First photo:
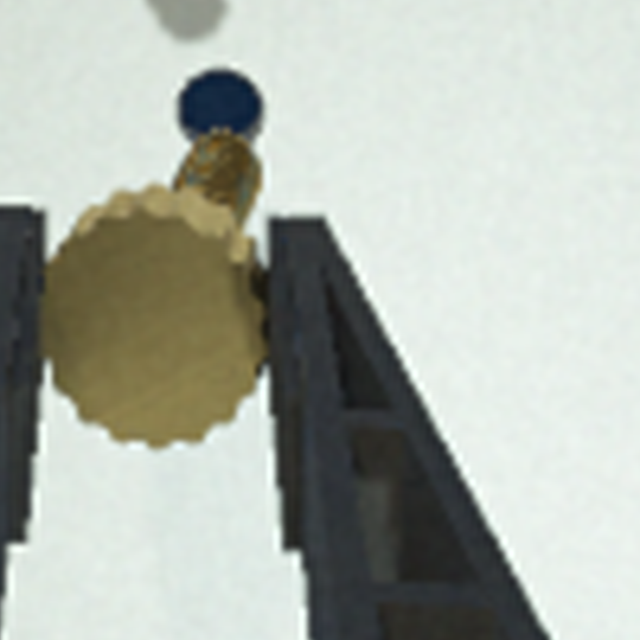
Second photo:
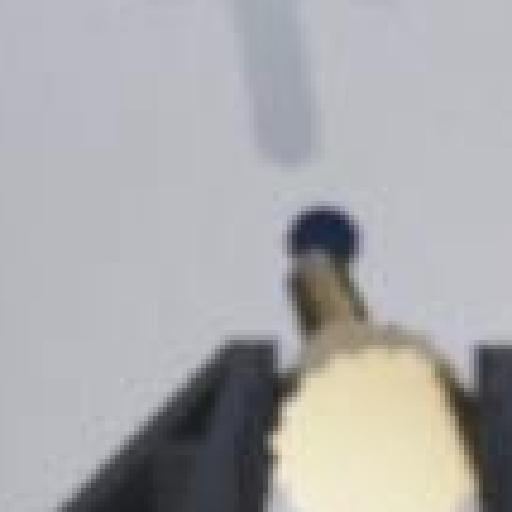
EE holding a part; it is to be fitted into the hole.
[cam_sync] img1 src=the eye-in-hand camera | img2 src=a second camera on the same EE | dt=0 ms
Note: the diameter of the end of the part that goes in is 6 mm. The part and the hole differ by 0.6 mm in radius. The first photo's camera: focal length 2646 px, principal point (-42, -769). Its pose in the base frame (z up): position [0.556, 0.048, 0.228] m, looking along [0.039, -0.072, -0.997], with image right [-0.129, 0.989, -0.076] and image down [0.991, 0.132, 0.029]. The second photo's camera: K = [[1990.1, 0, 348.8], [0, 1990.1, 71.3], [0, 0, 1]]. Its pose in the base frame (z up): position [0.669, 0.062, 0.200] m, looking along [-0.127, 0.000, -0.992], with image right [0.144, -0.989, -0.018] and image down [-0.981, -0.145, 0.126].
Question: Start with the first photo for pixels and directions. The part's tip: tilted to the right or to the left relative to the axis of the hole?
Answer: right
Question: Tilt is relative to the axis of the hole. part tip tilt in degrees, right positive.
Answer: 8.5
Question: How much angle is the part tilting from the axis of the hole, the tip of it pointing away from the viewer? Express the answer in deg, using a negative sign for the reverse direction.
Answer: +6.1
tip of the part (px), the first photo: (224, 171)
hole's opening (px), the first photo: (220, 112)
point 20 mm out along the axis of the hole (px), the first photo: (226, 213)
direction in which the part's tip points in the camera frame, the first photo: [0.23, 0.07, 0.97]
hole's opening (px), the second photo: (323, 242)
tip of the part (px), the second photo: (318, 282)
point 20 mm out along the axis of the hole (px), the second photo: (315, 293)
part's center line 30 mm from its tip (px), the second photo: (370, 420)
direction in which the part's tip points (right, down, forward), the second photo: [-0.14, -0.22, 0.97]
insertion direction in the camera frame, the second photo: [0.02, -0.13, 0.99]
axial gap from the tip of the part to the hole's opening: 13.6 mm
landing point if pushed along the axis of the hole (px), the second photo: (323, 248)
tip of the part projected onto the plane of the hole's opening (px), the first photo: (220, 104)
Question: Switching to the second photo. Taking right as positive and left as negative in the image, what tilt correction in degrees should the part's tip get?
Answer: 8.8°
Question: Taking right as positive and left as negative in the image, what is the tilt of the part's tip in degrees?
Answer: -8.8°
